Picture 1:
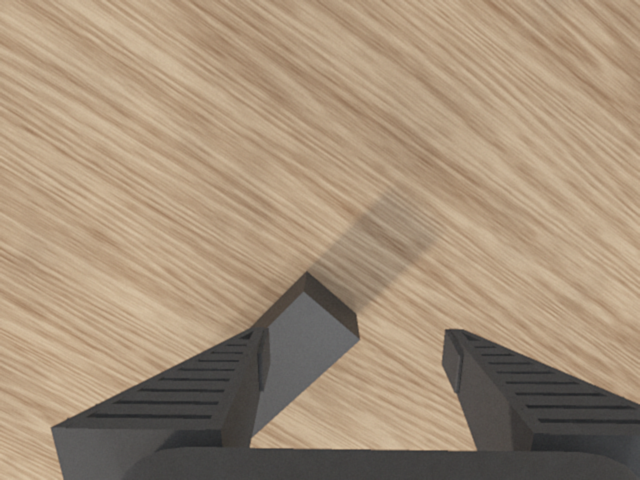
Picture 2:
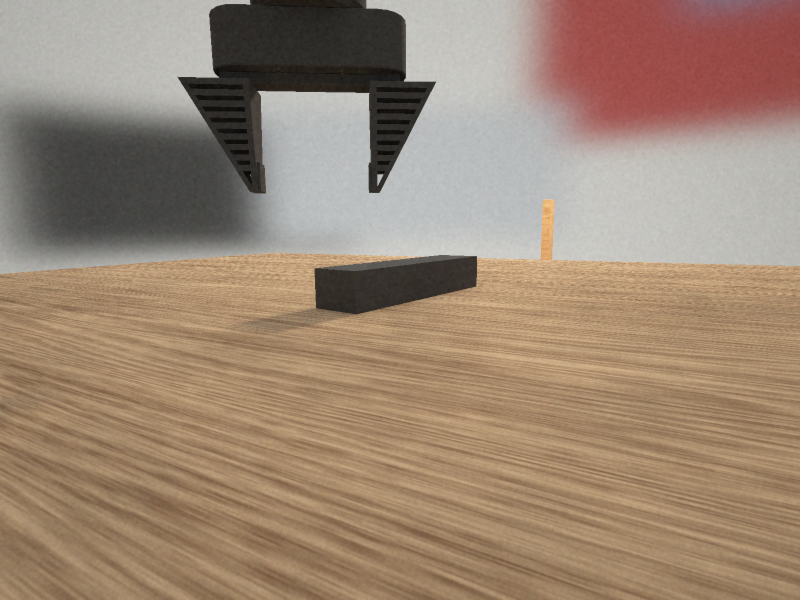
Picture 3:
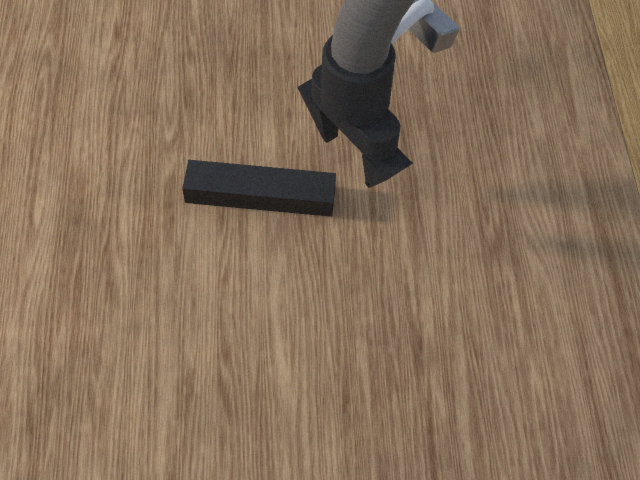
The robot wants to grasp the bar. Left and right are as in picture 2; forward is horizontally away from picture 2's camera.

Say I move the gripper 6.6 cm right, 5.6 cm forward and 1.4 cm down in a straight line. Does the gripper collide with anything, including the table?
No.
